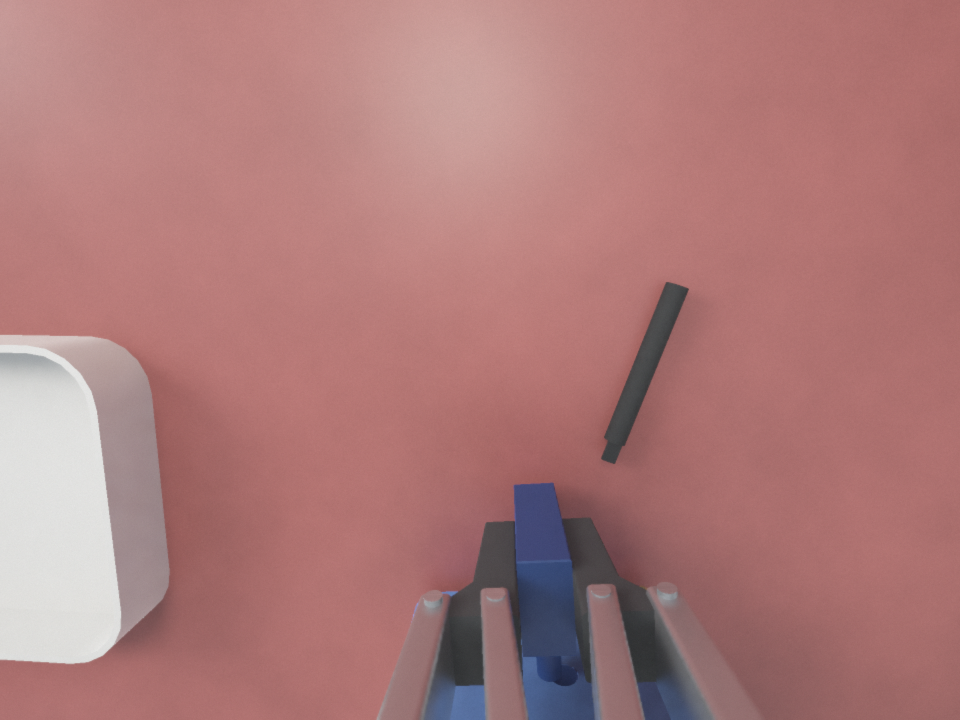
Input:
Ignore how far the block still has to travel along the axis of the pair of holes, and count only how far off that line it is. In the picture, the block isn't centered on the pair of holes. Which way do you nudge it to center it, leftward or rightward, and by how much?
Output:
Rightward, 4.1 mm
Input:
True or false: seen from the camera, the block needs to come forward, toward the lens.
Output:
False
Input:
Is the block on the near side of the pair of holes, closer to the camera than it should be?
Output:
Yes
